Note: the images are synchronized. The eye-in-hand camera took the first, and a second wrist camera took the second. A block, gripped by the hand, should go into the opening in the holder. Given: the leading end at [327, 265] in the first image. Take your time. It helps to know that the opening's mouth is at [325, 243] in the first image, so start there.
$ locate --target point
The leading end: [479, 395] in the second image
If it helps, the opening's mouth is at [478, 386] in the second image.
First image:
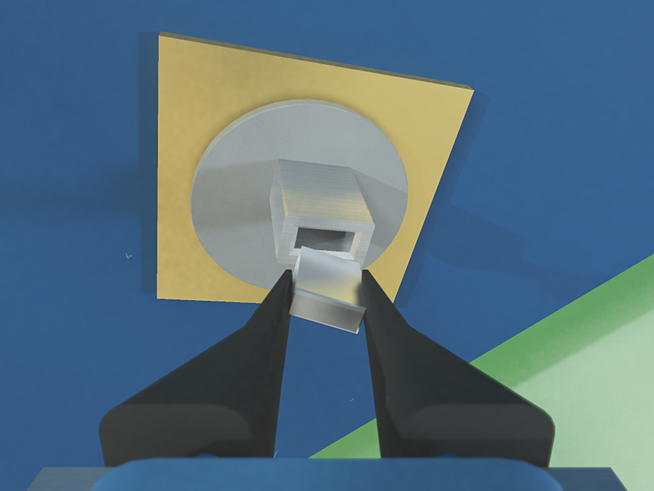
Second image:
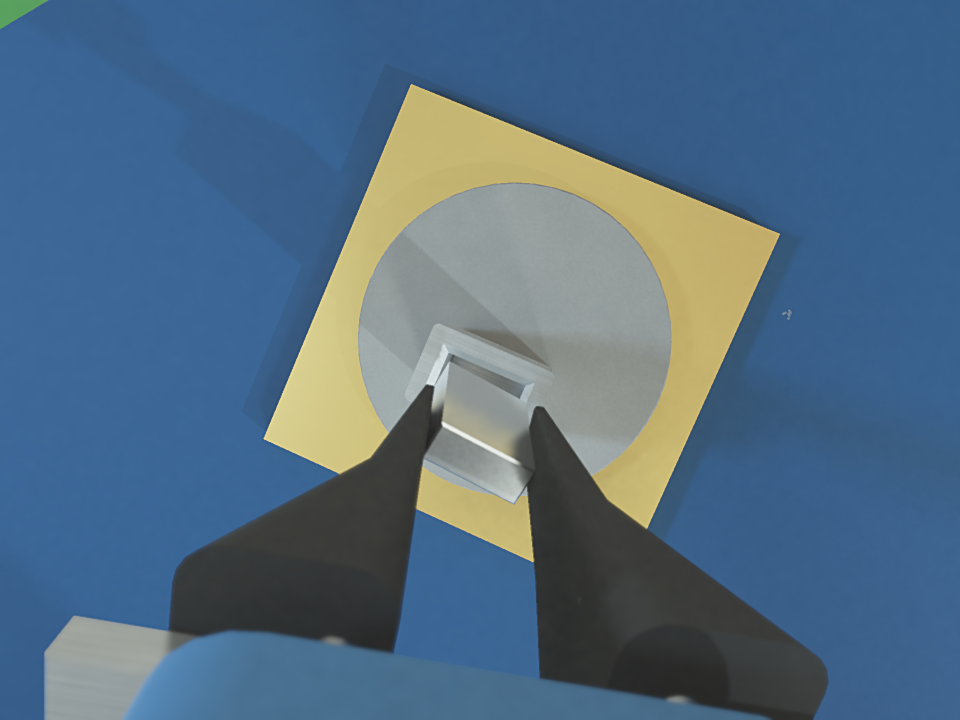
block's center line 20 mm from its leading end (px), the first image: [327, 288]
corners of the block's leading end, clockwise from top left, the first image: [302, 246], [357, 263], [350, 282], [296, 266]
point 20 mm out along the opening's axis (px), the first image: [334, 276]
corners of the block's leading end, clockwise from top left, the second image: [450, 363], [523, 402], [507, 427], [434, 389]
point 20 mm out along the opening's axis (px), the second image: [470, 391]
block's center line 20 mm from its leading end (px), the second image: [479, 431]
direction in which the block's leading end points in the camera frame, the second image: [0.00, -0.34, 0.94]
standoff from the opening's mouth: 1.47 cm
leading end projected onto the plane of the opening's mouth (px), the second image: [484, 391]
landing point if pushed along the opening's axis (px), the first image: [321, 241]

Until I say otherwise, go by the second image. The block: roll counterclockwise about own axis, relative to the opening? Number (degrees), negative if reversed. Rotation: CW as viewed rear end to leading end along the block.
-7

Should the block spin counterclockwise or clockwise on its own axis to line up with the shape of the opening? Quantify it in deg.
7° counterclockwise

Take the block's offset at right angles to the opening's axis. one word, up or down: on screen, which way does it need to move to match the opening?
up

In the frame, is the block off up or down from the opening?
down

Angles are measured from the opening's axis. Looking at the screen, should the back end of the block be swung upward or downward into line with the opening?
upward

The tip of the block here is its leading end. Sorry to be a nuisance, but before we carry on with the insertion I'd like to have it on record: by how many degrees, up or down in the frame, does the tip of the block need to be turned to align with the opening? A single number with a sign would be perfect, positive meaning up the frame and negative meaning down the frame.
-18°

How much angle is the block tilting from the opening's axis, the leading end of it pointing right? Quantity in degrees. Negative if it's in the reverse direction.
-5

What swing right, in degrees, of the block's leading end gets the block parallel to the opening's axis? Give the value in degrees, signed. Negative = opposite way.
5

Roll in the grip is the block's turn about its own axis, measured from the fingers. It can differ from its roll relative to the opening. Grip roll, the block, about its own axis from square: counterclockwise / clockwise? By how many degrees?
18° clockwise

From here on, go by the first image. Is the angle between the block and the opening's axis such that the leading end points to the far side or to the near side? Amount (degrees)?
19° to the far side

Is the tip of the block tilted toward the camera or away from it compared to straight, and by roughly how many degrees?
Away from the camera, 19°
